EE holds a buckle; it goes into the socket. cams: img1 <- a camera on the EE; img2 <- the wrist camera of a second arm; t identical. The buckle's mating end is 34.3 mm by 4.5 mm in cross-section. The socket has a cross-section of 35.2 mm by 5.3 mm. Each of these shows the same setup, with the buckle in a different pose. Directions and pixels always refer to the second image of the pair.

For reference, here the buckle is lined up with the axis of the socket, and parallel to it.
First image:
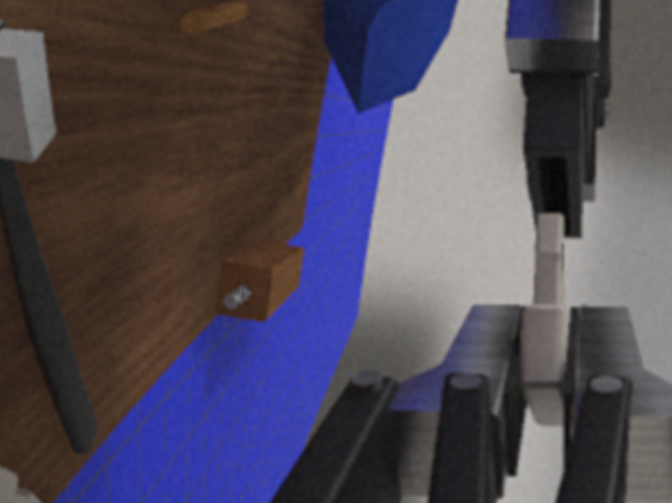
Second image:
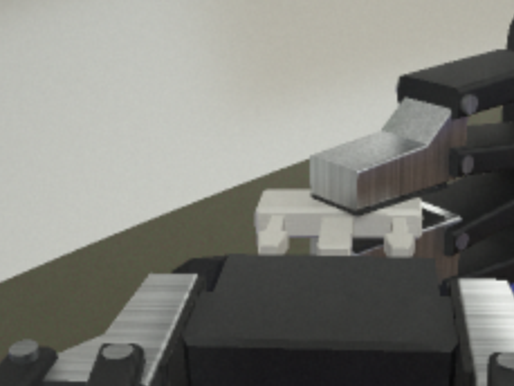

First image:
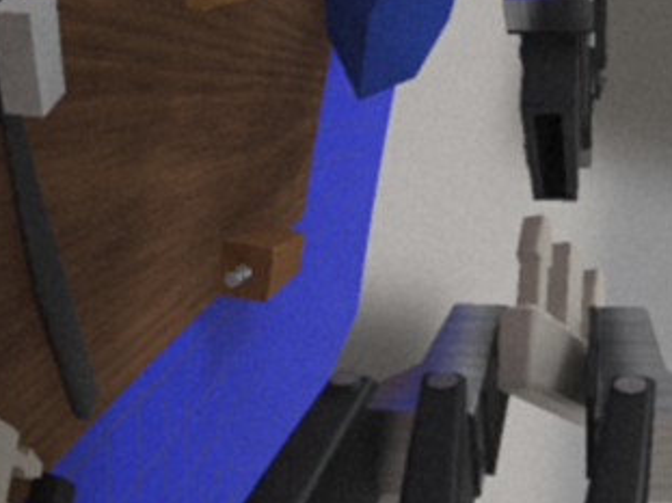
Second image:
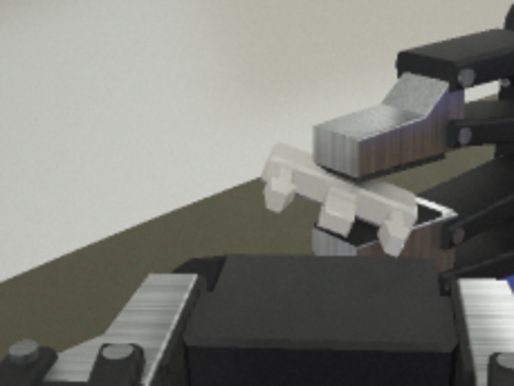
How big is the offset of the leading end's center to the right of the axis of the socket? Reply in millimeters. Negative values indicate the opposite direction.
-0.6
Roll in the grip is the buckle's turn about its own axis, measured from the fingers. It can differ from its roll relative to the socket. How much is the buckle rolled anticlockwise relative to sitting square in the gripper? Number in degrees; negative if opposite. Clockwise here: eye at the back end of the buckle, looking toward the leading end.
21

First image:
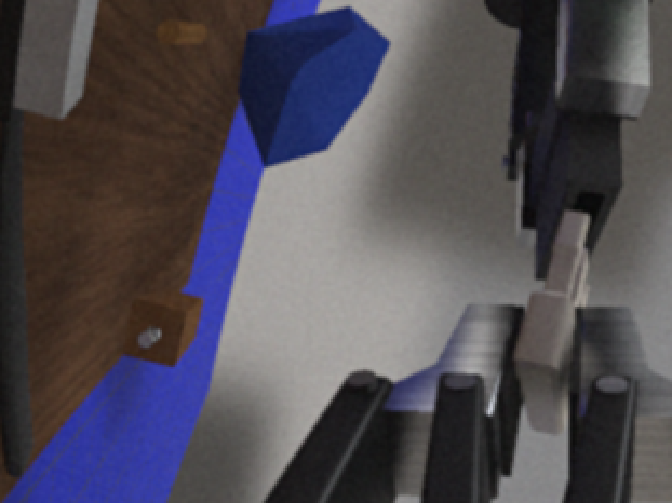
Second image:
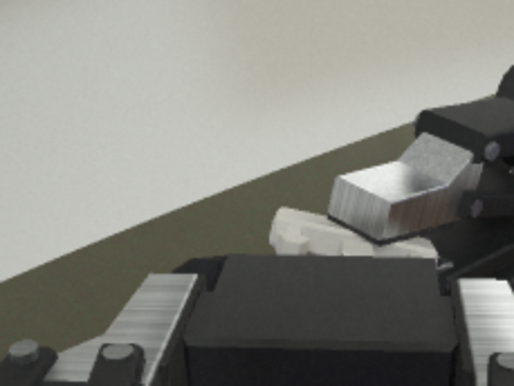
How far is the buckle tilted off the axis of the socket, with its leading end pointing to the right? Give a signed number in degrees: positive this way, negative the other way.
2
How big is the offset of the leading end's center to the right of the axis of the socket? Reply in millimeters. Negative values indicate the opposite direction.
4.8
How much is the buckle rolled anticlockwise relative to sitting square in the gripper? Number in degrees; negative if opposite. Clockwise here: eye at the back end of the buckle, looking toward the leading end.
0

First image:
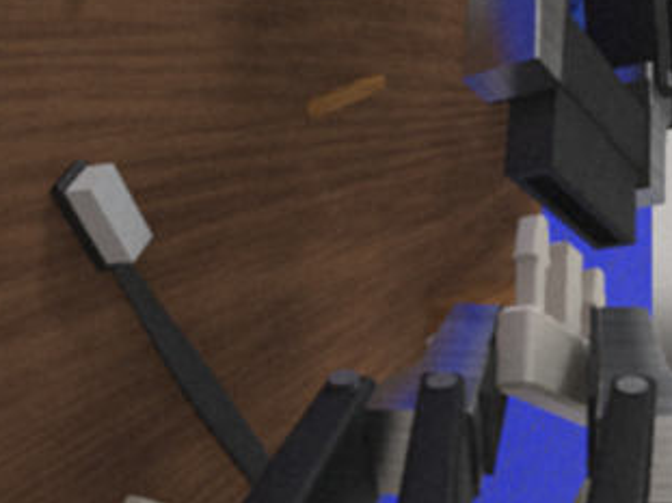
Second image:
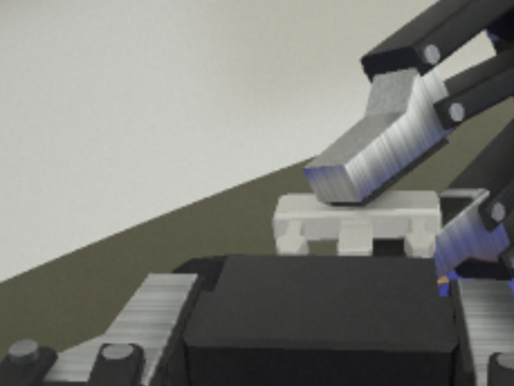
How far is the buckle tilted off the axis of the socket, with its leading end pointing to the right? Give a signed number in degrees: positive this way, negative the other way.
0
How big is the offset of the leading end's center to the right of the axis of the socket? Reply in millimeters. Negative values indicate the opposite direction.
4.3
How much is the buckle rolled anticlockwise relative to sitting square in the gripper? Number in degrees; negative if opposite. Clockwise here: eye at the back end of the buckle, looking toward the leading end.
22

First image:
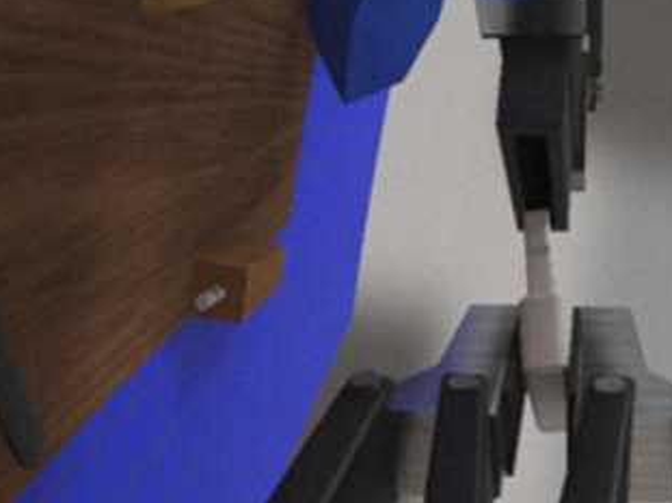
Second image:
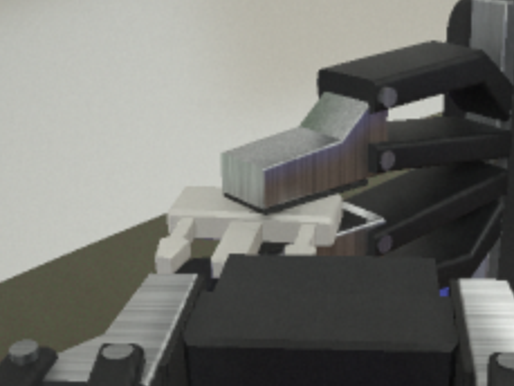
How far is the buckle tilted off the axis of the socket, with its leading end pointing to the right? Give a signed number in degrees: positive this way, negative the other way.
-4
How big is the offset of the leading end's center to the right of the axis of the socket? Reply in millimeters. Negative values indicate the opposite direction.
-20.5
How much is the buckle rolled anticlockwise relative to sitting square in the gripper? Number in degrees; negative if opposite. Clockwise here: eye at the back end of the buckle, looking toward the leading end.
0
